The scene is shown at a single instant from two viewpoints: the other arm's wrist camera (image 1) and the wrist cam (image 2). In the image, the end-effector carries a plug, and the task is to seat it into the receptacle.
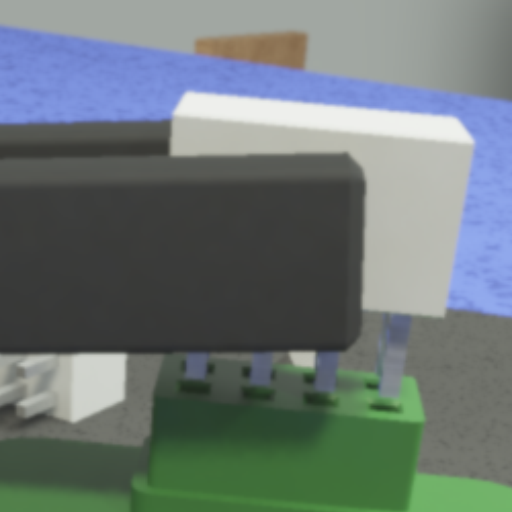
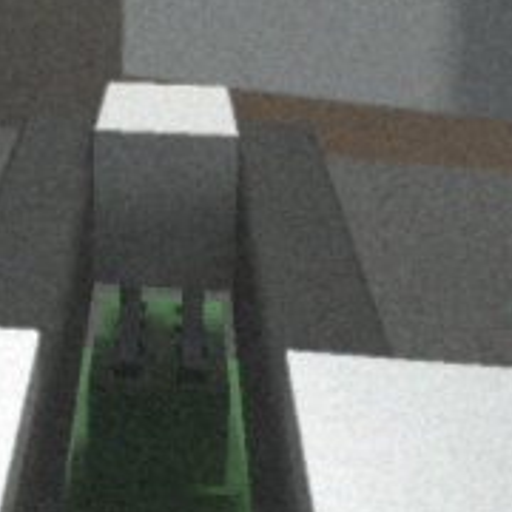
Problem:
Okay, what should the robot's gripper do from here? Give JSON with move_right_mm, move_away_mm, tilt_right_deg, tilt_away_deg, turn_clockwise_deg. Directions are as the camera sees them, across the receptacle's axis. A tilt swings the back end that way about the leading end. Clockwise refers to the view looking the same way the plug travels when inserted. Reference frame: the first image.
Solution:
{"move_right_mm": -0.2, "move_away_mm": 0.1, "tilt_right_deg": 0, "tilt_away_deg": 0, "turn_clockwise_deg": 0}
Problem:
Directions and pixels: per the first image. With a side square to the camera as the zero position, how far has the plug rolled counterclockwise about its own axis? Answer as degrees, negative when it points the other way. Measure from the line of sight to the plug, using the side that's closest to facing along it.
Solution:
+2
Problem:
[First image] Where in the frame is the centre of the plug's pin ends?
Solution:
(292, 374)
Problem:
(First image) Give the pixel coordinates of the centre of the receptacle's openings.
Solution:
(289, 386)
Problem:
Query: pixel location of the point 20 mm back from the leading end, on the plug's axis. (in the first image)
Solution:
(311, 211)
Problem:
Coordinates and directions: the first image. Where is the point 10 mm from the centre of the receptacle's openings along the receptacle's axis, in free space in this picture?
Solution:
(298, 308)
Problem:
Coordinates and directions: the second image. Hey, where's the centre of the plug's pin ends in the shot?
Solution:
(161, 326)
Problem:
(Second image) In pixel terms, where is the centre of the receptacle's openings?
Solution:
(159, 337)
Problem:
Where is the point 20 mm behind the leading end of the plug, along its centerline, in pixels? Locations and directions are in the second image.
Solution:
(164, 183)
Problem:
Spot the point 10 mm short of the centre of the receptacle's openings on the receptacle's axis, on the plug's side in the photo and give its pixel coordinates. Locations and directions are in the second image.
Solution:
(161, 267)
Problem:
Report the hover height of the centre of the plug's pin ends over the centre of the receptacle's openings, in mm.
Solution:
1.6
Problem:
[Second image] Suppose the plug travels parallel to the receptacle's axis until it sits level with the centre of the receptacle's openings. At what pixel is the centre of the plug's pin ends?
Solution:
(160, 337)
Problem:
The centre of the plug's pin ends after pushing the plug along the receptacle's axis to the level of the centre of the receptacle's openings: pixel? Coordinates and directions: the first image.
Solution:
(290, 386)
